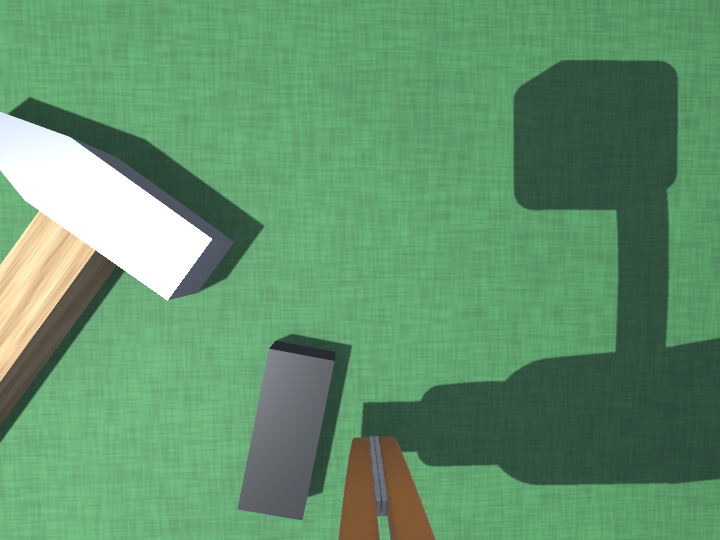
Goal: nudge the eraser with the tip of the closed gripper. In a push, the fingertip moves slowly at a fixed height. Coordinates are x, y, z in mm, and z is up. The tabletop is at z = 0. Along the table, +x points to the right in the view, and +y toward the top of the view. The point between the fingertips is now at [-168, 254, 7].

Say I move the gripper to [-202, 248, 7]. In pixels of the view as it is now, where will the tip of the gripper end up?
[278, 461]

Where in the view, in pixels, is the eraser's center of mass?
[288, 427]

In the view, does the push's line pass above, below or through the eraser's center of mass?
Below it

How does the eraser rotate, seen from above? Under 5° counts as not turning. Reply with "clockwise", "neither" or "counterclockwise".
clockwise

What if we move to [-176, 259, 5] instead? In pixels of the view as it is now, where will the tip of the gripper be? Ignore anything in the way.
[350, 426]
